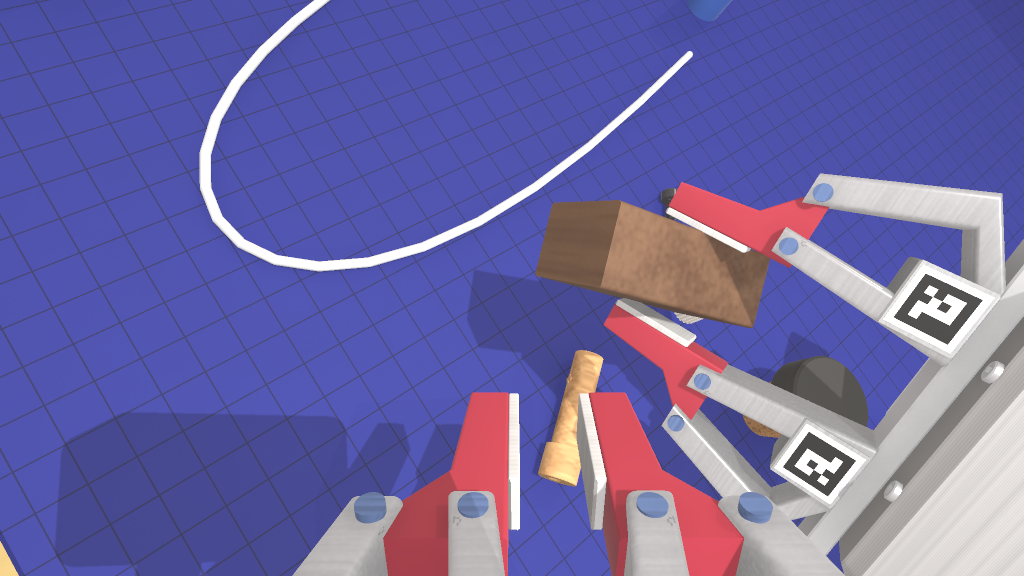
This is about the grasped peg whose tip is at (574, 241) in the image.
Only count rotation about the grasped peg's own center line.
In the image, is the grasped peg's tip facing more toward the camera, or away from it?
Toward
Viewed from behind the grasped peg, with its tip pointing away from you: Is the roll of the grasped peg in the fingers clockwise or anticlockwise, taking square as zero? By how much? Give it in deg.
Clockwise, 21 deg
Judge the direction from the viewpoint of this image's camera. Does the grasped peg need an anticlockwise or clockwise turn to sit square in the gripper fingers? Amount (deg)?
Clockwise, 21 deg
